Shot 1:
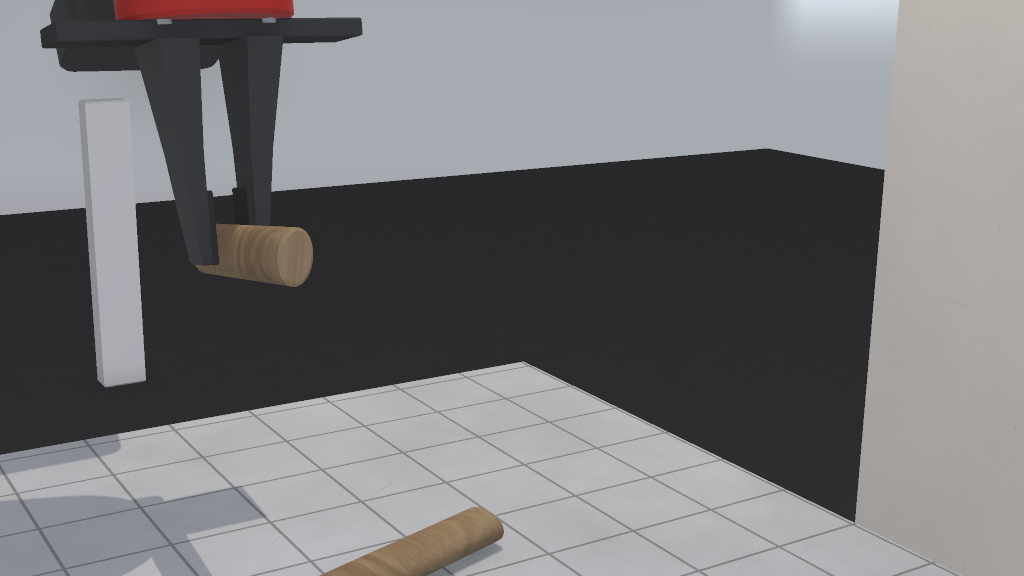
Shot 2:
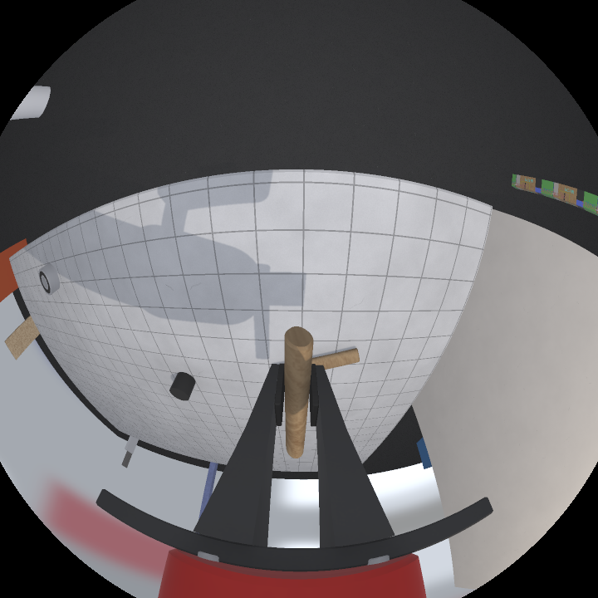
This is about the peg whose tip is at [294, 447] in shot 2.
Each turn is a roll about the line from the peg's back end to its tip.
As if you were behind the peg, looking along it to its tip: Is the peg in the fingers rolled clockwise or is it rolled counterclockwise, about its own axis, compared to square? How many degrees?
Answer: counterclockwise, 10°
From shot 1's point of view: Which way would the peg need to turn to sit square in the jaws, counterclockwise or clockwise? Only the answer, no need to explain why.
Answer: counterclockwise
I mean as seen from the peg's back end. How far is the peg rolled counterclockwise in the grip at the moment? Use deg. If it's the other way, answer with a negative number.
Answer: 10
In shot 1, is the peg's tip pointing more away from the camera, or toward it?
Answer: toward
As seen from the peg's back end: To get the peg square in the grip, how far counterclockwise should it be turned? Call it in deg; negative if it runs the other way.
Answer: -10
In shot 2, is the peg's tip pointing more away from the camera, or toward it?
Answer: away
